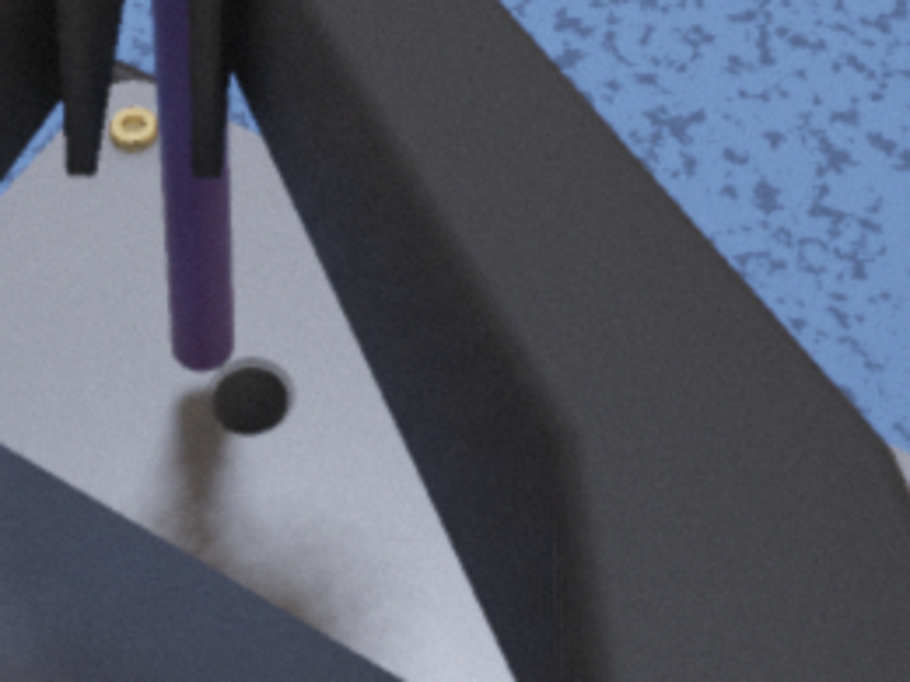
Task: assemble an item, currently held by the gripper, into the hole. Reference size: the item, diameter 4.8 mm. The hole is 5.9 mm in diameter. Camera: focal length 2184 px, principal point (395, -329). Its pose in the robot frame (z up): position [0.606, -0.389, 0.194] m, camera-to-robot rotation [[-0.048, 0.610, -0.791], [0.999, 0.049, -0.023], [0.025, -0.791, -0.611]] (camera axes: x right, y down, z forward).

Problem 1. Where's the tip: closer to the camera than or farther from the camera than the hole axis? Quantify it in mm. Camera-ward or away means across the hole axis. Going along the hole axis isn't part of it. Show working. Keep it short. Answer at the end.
Tip at (203, 344), hole at (250, 396)
Gap along the axis ≈ 6.0 mm
Pushed straight in, it lands at (205, 392)
Its miss has a component of 7.6 px farther from the camera
Scale that way ≈ 11.39 px/mm
Offset = 7.6 / 11.39 = 0.7 mm
Answer: farther, 0.7 mm
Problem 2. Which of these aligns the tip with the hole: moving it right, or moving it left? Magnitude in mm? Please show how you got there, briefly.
Tip at (203, 344), hole at (250, 396)
Gap along the axis ≈ 6.0 mm
Pushed straight in, it lands at (205, 392)
Its miss has a component of 44.6 px left
Scale that way ≈ 13.14 px/mm
Offset = 44.6 / 13.14 = 3.4 mm
Answer: right, 3.4 mm
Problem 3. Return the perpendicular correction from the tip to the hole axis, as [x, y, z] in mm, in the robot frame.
[0.2, 3.5, 0.0]
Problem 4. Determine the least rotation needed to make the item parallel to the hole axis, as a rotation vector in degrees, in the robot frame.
[0, 0, 0]
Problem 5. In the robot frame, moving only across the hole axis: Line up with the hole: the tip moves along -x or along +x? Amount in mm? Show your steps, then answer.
Move right ≈ 3.4 mm, along [-0.14, 0.99, 0.00]
Move farther from the camera ≈ -0.7 mm, along [-0.99, -0.14, 0.00]
x: 3.4 × -0.14 + -0.7 × -0.99 = 0.2 mm
Answer: +x, 0.2 mm
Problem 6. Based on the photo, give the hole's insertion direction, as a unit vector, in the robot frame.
[0.00, 0.00, -1.00]
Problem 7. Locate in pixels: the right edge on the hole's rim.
(288, 394)
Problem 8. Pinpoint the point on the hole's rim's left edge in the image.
(211, 399)
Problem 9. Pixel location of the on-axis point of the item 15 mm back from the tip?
(197, 216)
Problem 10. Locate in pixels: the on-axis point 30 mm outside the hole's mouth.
(243, 137)
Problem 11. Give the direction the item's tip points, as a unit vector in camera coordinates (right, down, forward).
[-0.03, 0.79, 0.61]
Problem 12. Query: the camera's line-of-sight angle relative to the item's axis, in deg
35°
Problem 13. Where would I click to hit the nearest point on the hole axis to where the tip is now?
(248, 349)
